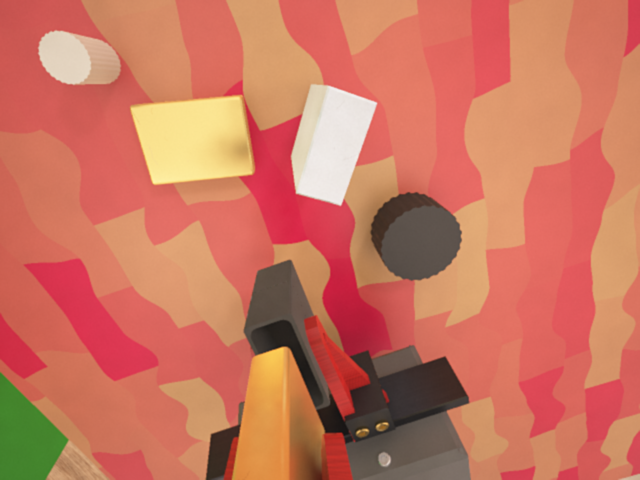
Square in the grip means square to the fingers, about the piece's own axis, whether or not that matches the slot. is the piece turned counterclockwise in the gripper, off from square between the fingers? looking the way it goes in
yes

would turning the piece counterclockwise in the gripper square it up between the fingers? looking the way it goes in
no

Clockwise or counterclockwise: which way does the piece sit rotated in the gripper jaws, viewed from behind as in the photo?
Counterclockwise
